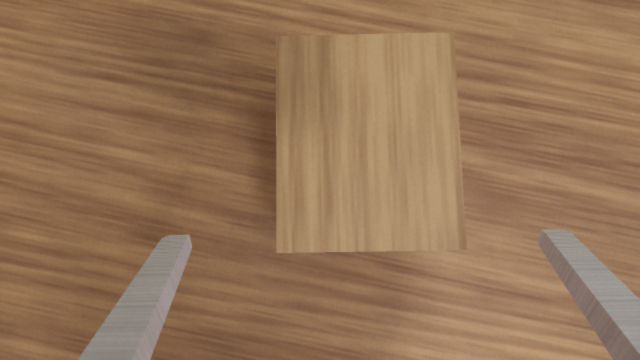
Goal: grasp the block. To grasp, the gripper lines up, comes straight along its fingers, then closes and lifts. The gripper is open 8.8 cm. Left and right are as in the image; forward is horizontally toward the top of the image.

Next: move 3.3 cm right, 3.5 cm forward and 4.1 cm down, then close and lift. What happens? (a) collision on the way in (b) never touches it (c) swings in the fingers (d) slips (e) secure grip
a
